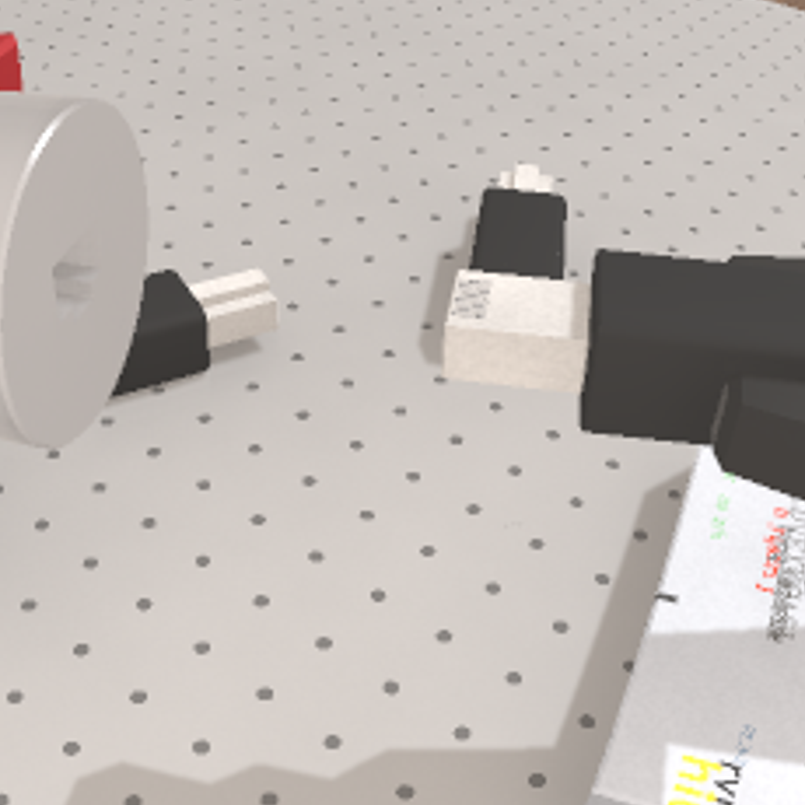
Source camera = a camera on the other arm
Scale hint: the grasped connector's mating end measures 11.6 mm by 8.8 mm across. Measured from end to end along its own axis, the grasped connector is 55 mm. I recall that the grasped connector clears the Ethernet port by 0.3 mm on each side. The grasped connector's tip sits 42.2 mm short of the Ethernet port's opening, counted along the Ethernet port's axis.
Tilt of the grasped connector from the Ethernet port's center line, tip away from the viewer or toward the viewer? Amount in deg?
toward, 1 degree

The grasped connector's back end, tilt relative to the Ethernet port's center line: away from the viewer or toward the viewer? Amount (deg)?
away, 1 degree

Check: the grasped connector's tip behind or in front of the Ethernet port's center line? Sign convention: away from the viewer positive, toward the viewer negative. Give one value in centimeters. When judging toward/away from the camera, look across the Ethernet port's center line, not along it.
+0.3

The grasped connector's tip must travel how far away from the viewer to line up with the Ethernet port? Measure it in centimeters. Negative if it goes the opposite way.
-0.3
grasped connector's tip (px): (449, 322)
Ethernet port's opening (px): (78, 268)
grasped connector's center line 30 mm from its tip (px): (724, 352)
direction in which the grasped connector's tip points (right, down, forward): [-0.97, -0.10, 0.24]
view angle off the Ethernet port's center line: 66 degrees
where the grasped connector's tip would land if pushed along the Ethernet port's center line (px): (89, 269)
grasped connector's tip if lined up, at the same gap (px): (446, 322)
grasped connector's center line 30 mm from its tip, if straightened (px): (723, 362)
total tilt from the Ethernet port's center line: 2 degrees
